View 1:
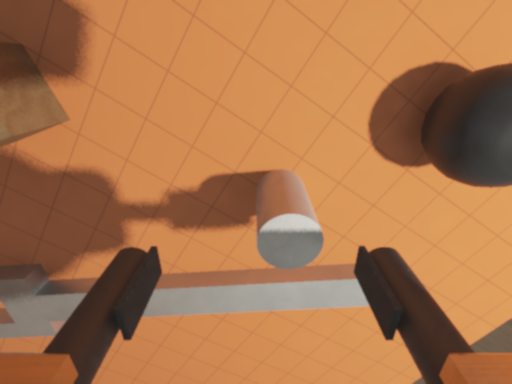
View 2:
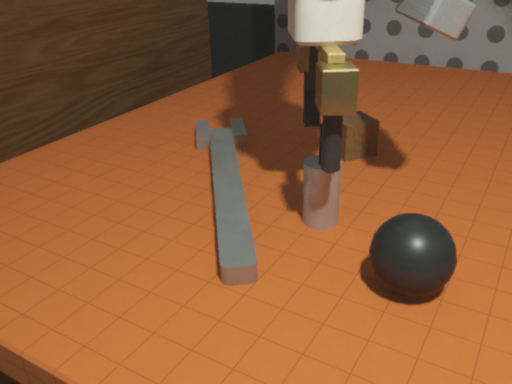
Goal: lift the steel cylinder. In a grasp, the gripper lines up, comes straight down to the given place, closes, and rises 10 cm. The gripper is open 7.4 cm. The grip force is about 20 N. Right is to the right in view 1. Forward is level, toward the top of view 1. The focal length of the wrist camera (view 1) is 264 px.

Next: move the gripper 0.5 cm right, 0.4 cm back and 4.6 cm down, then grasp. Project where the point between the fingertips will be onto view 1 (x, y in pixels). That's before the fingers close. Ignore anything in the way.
[266, 209]

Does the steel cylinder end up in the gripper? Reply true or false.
true
